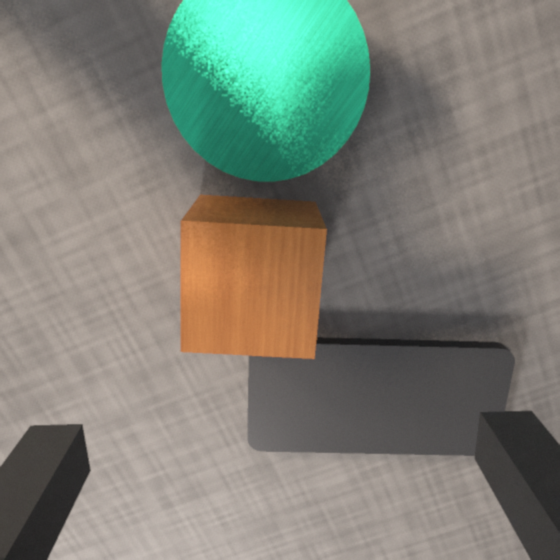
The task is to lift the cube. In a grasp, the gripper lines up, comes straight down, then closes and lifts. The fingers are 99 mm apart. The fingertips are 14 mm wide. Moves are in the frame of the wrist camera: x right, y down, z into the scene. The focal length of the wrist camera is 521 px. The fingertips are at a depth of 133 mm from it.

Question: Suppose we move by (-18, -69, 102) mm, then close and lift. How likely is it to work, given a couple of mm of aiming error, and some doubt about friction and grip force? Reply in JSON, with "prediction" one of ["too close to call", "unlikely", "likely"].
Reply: {"prediction": "likely"}
